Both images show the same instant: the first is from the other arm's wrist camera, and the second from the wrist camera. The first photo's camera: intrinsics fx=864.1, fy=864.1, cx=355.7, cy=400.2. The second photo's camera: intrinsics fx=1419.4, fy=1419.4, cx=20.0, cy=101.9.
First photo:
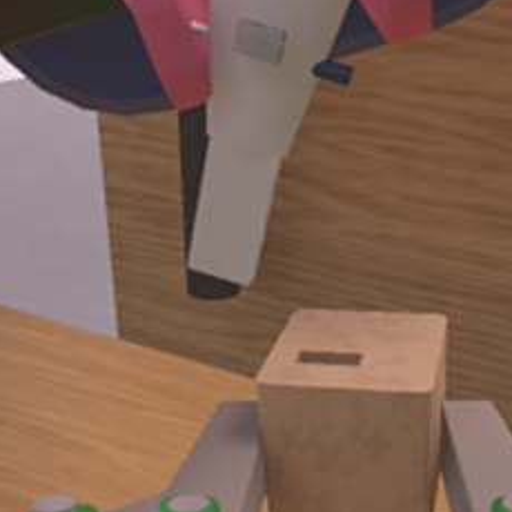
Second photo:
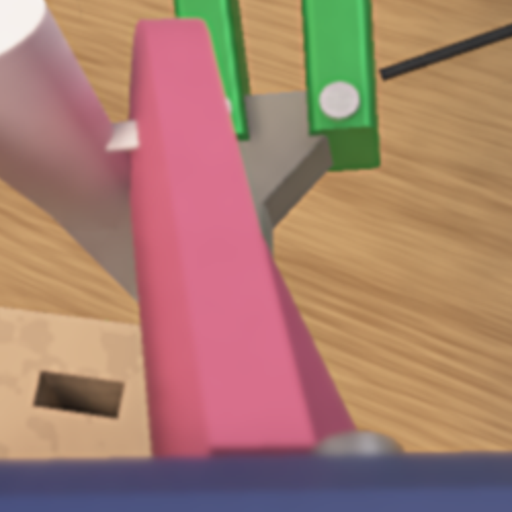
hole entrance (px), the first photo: (329, 358)
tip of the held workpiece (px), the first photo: (221, 272)
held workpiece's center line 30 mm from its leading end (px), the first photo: (267, 43)
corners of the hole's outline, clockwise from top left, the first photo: (300, 350), (364, 353), (359, 366), (293, 363)
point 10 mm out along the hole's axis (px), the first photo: (326, 294)
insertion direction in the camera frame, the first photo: [0.03, 0.88, 0.48]
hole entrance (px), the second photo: (78, 394)
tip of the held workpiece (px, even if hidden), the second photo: (184, 294)
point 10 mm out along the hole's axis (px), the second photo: (59, 360)
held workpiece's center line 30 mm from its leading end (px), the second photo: (40, 139)
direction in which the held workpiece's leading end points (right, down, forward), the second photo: [0.49, 0.54, 0.69]
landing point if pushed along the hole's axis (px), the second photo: (204, 352)
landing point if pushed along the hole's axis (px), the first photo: (232, 374)
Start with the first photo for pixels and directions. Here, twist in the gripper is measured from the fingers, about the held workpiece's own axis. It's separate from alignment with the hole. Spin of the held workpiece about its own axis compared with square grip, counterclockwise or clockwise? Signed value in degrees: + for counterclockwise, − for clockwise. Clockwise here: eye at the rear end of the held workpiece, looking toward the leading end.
-15
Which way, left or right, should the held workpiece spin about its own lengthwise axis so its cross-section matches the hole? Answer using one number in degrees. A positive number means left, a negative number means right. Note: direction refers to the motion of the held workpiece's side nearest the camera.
2
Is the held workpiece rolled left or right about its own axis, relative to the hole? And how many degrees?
right, 2°
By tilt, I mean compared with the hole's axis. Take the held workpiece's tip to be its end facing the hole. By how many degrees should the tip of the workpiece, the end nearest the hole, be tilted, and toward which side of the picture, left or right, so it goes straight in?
16° to the right
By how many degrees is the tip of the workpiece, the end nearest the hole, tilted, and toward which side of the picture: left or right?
16° to the left
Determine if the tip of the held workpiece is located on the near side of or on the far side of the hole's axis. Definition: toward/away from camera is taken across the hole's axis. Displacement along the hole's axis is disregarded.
near side
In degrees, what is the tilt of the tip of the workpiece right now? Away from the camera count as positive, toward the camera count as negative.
+6°
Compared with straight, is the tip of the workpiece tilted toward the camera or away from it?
The tip is tilted 6° away from the camera.
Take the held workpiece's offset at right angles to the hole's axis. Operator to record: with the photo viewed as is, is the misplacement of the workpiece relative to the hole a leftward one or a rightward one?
Leftward
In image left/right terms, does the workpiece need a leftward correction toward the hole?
No
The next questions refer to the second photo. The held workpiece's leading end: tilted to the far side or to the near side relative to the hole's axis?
near side
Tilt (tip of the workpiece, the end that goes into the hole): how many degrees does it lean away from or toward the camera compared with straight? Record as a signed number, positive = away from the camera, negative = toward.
-10°
